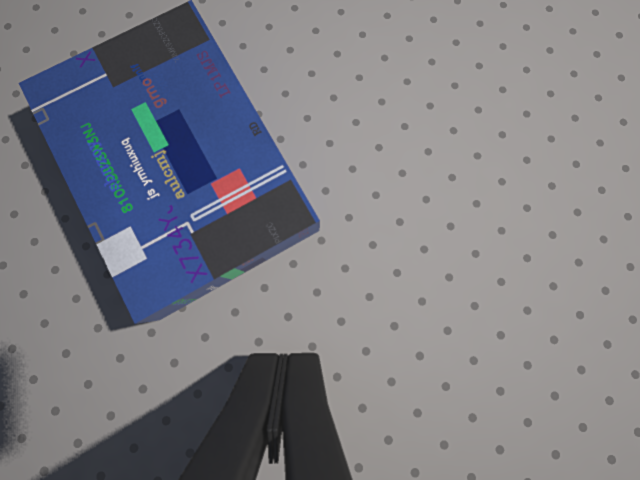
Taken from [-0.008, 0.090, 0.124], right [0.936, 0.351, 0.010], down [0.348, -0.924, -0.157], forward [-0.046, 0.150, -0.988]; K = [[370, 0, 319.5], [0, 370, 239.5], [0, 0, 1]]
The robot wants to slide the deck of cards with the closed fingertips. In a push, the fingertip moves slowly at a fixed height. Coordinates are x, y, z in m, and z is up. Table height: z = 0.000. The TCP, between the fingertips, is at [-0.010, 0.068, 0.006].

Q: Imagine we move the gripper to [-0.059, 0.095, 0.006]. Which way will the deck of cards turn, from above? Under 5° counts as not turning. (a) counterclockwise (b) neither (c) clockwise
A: c
